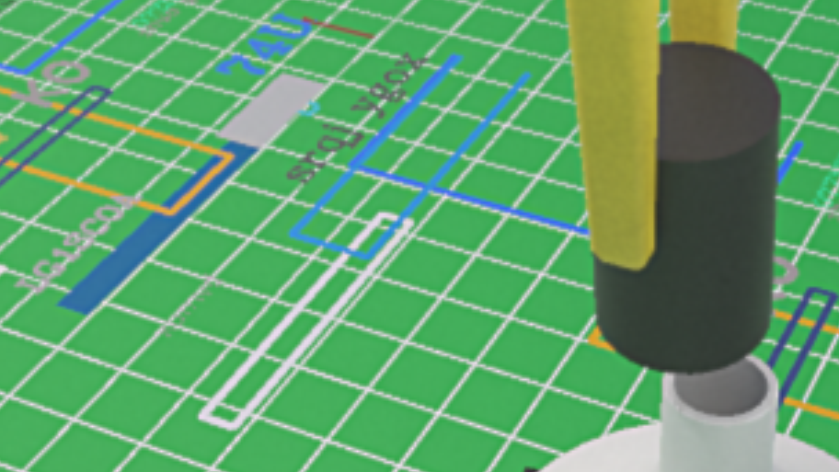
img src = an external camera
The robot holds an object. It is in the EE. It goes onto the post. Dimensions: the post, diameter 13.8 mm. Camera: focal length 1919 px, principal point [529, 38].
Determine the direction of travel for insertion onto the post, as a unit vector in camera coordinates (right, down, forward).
[0.00, 0.85, 0.53]
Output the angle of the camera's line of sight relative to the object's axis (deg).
45°
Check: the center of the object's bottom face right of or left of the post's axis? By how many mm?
left, 5 mm
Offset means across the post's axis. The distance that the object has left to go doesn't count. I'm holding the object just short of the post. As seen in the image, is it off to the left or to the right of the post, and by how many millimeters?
To the left, 5 mm
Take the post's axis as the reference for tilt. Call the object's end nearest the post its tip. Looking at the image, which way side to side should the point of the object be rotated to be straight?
Left
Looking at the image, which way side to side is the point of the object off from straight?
Right
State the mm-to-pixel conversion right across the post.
8.4
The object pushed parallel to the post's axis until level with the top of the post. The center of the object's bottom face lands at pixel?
[679, 380]
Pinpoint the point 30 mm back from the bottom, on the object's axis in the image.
[683, 110]
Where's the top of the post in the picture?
[720, 383]
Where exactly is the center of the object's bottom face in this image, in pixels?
[682, 311]
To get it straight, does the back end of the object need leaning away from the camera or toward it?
Away from the camera
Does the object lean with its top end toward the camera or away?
toward
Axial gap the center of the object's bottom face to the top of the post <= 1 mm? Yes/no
no
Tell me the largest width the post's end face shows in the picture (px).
116 px
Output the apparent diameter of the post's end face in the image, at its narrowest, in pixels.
78 px
